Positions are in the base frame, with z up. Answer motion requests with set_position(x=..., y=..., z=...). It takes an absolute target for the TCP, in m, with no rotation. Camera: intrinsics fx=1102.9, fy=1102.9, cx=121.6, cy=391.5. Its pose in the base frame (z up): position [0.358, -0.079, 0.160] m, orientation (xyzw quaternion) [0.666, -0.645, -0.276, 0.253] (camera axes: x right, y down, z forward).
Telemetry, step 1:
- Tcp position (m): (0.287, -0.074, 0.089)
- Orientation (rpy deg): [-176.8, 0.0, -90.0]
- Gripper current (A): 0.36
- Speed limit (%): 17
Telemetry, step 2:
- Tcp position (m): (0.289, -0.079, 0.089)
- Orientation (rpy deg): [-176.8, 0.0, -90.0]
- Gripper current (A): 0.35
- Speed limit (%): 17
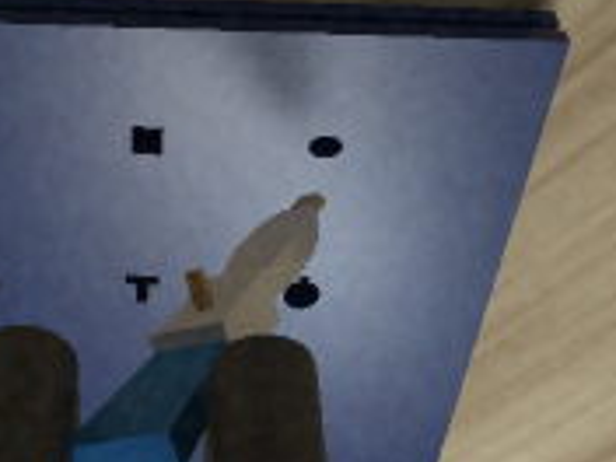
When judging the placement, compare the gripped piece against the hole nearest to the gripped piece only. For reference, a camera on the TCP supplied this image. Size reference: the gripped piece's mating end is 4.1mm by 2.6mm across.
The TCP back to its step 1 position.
set_position(x=0.287, y=-0.074, z=0.089)
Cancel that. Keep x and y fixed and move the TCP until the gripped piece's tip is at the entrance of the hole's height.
set_position(x=0.289, y=-0.079, z=0.076)
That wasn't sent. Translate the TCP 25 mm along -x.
set_position(x=0.264, y=-0.079, z=0.089)
